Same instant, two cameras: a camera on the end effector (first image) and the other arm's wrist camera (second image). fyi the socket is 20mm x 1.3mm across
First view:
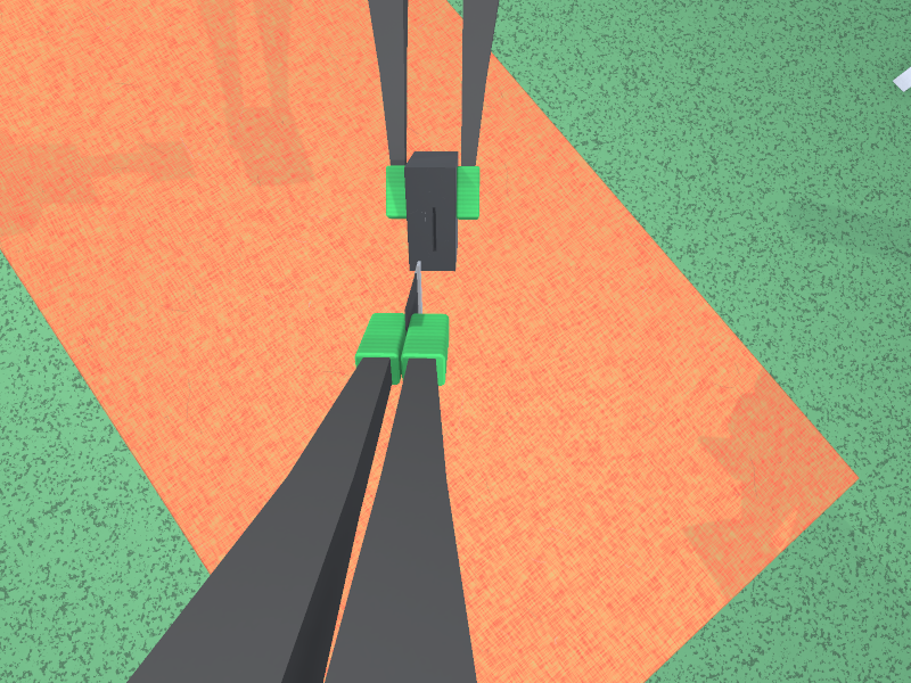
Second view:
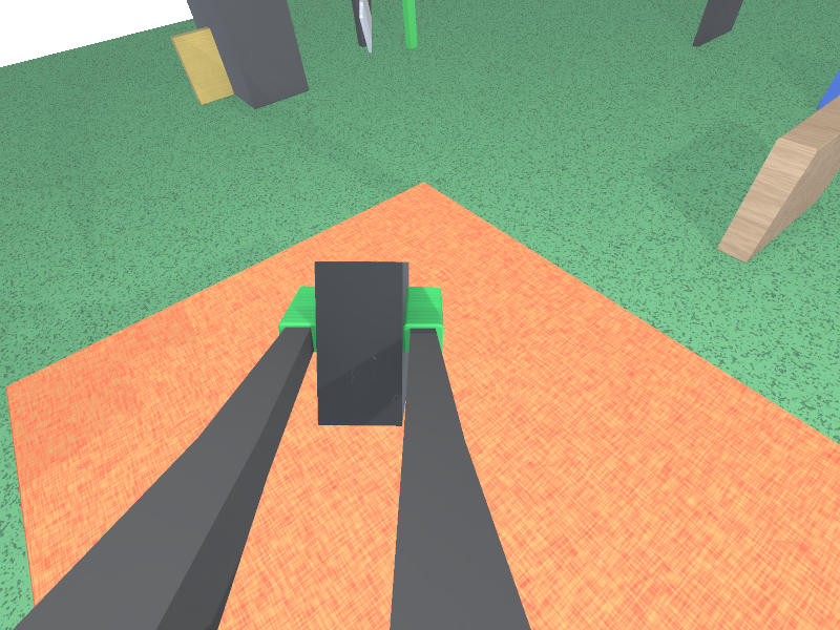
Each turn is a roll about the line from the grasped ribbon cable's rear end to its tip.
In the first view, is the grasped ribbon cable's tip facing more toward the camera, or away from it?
away

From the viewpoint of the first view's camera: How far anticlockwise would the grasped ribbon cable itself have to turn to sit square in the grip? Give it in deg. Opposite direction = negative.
0

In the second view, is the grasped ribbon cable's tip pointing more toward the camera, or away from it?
toward

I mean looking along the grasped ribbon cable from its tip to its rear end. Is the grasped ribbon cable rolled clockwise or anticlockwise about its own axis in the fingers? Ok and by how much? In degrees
0 degrees
